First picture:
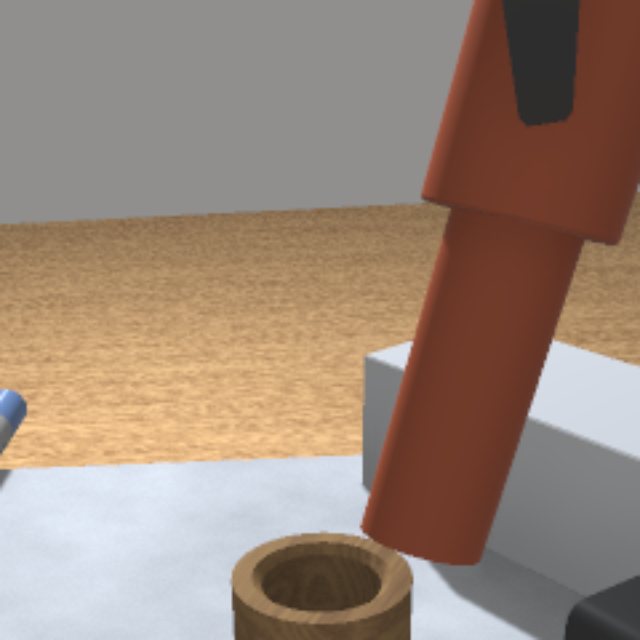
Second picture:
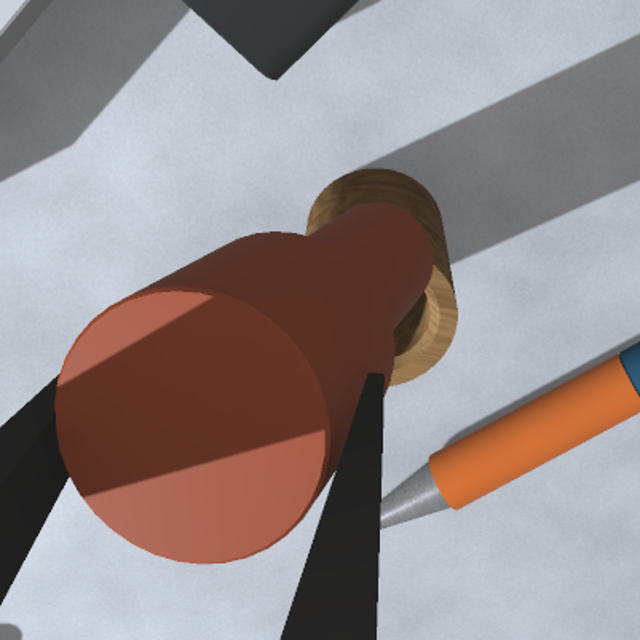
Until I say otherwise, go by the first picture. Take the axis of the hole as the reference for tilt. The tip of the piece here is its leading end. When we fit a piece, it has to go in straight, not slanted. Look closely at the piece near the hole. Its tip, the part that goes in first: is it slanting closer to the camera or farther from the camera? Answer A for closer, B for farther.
A
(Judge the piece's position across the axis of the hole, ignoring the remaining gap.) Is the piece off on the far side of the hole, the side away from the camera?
No
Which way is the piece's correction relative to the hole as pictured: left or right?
Left
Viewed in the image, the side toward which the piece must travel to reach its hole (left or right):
Left
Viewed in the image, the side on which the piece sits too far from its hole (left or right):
Right
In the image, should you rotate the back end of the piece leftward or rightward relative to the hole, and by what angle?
Leftward, 14°
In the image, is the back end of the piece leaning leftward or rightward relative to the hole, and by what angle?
Rightward, 14°
